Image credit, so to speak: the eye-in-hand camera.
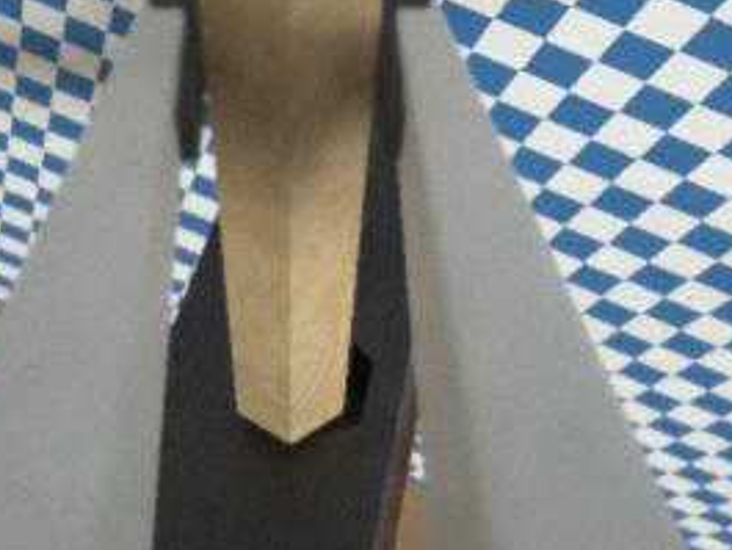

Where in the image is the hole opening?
x=315, y=378
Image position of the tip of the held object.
x=290, y=380
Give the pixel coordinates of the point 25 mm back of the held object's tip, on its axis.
x=290, y=309
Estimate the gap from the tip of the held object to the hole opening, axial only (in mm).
3.6
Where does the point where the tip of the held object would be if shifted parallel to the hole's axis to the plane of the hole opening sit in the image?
x=291, y=389
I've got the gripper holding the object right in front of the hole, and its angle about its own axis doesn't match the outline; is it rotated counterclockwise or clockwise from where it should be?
It's rotated 16° counterclockwise from where it should be.
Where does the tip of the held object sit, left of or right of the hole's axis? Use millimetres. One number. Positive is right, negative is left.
-4.4
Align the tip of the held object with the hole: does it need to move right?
Yes
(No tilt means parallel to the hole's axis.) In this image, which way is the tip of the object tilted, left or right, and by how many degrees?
Left, 4 degrees
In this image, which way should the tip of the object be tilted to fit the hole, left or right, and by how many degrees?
Right, 4 degrees
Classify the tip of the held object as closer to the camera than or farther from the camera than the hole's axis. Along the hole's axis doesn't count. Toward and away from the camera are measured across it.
Closer
